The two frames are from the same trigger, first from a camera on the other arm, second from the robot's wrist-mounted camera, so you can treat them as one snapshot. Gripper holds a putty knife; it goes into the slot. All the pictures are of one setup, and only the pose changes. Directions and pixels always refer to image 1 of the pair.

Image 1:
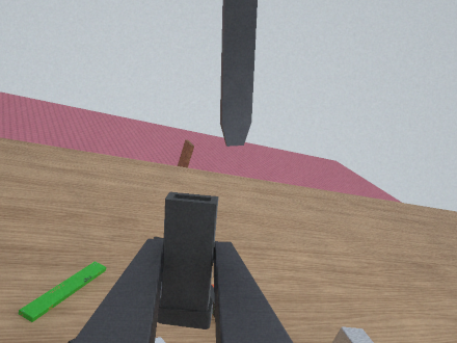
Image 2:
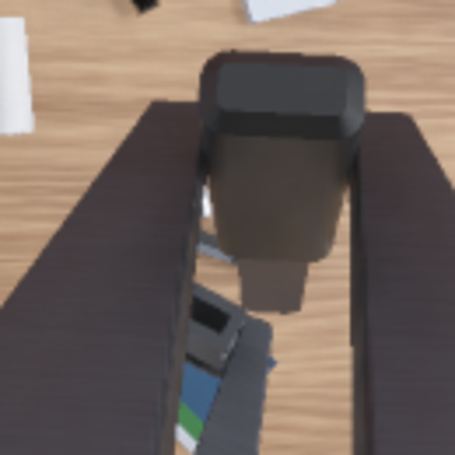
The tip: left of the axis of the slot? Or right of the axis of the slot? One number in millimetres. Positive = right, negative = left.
14.0
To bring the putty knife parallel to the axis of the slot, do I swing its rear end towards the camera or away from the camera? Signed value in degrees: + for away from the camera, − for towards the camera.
0
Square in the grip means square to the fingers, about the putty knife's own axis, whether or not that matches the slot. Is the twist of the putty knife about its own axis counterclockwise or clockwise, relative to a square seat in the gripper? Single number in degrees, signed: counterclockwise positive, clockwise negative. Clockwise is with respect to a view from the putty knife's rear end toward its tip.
0
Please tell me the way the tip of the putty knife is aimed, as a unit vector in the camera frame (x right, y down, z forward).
[0.01, 0.93, 0.37]

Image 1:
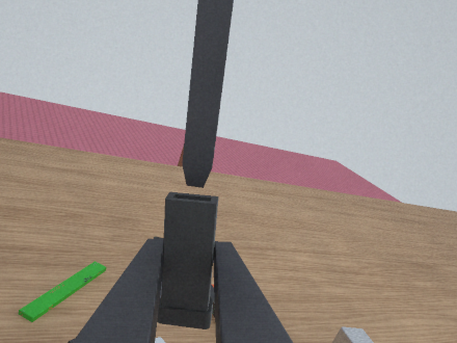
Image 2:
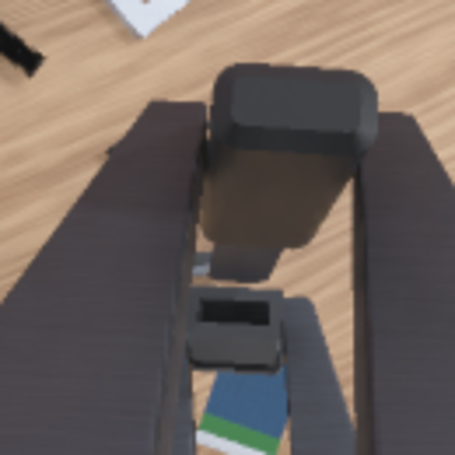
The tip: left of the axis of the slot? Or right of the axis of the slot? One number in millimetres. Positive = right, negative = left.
0.7
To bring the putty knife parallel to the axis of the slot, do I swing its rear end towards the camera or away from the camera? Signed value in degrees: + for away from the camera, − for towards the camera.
3
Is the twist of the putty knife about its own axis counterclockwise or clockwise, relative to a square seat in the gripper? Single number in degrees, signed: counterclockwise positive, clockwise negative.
0
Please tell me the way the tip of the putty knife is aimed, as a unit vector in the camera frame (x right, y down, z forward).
[-0.10, 0.90, 0.42]
